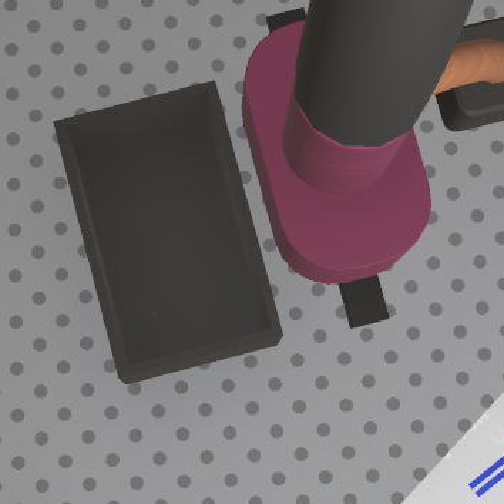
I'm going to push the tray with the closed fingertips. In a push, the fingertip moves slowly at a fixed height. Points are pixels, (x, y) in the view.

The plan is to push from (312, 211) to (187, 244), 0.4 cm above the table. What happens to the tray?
It slides along with almost no turn.
